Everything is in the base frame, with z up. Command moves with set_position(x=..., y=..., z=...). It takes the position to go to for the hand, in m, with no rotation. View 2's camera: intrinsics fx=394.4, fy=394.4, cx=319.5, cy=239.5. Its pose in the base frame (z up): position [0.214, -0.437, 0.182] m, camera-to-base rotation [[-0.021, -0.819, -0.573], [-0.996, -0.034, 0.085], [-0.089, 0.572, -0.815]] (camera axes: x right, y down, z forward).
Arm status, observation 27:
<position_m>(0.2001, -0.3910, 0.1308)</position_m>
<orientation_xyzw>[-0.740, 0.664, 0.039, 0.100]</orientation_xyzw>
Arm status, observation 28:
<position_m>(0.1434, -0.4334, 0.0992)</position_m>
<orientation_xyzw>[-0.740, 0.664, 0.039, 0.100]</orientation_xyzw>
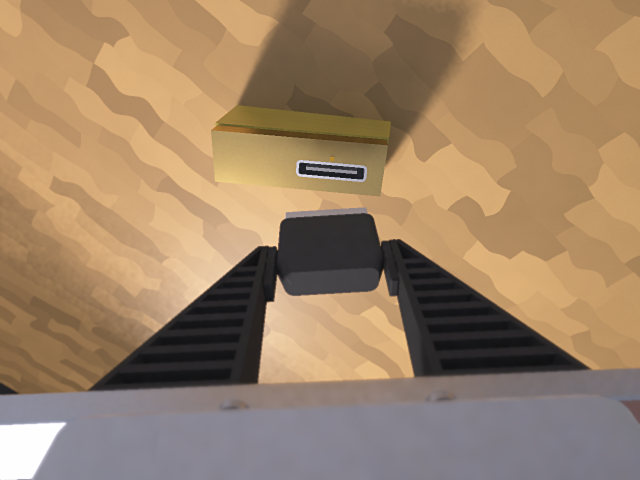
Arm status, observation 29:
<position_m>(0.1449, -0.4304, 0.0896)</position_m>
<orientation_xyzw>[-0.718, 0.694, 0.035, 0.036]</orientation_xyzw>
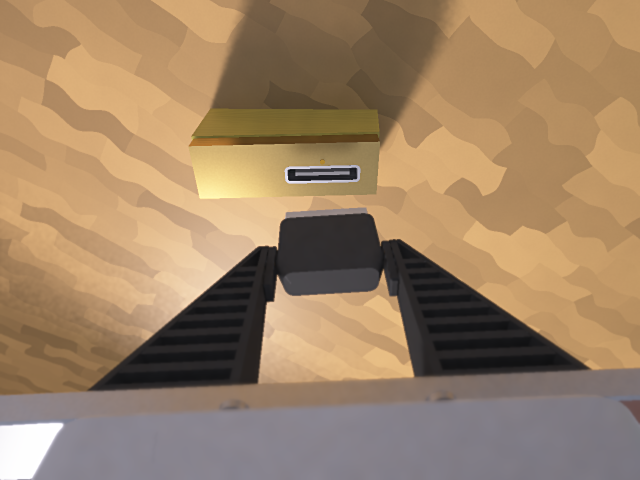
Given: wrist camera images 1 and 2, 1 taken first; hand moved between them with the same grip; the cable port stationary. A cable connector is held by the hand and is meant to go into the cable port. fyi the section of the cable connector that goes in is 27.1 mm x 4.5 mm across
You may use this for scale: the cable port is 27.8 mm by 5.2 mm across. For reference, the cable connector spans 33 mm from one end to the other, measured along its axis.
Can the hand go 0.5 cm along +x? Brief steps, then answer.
Now at (0.1449, -0.4304, 0.0896)
Move by (0.0050, 0.0000, 0.0000)
x: 0.1449 + 0.0050 = 0.1499
y: -0.4304 + 0.0000 = -0.4304
z: 0.0896 + 0.0000 = 0.0896
Answer: set_position(x=0.1499, y=-0.4304, z=0.0896)

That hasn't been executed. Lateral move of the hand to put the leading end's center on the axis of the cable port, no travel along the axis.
set_position(x=0.1455, y=-0.4297, z=0.0897)
